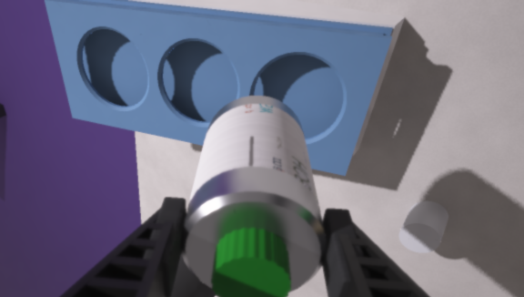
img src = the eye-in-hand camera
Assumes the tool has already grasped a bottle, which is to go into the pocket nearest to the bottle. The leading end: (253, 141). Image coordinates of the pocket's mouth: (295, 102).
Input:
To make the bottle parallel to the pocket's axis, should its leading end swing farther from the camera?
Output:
no
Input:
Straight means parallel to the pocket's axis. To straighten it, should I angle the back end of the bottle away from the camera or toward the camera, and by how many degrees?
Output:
Away from the camera, 8 degrees
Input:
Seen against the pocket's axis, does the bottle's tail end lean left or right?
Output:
right
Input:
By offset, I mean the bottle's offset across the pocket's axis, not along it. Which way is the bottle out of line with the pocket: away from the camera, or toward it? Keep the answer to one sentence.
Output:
It is out of line toward the camera.
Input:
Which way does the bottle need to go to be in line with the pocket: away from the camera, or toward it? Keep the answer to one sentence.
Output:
It needs to go away from the camera.
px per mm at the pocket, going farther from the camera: 1.7
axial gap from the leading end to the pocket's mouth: 65.8 mm
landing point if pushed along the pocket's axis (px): (283, 87)
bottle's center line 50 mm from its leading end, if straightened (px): (217, 206)
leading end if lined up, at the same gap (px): (269, 159)
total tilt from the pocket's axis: 15°
